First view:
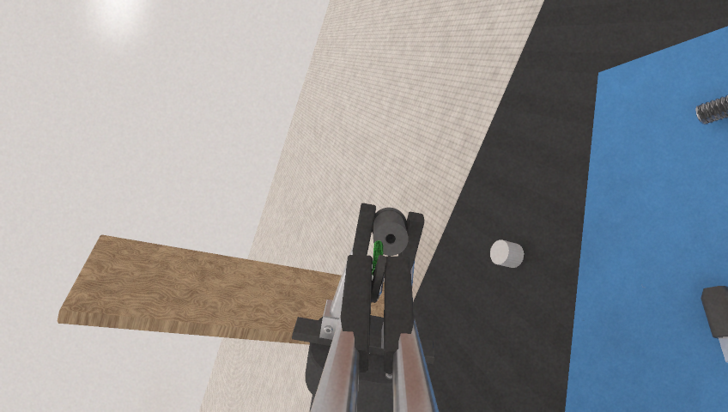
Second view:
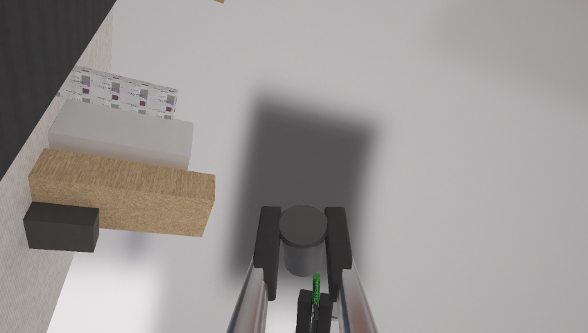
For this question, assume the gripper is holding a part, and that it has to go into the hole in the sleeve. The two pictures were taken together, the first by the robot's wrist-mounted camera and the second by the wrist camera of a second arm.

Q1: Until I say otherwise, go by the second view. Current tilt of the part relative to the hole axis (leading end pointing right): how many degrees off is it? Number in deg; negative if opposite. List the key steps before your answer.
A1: Leading end at (316, 276)
30 mm back along its center line: (315, 299)
If it were straight, that would be at (314, 299)
The difference has a component of 1.0 px right
At about 1.74 px/mm, that's 1.0 / 1.74 = 0.6 mm
Its tail end leans asin(0.6 / 30) = 1° that way, so its leading end points left
Answer: -1
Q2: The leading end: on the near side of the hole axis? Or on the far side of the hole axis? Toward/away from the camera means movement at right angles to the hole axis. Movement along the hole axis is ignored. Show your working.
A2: Leading end at (316, 276), hole at (302, 258)
Gap along the axis ≈ 26.4 mm
Pushed straight in, it lands at (318, 250)
Its miss has a component of 9.3 px to the far side
Scale that way ≈ 2.02 px/mm
Offset = 9.3 / 2.02 = 4.6 mm
Answer: far side
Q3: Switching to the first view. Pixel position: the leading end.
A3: (378, 244)
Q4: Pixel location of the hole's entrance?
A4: (390, 239)
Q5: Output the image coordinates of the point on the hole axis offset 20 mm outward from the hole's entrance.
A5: (392, 252)
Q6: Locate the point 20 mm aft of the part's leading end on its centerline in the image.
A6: (378, 260)
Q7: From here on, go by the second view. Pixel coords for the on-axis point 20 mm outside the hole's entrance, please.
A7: (302, 278)
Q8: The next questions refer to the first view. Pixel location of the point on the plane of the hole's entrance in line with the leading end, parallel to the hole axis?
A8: (377, 228)
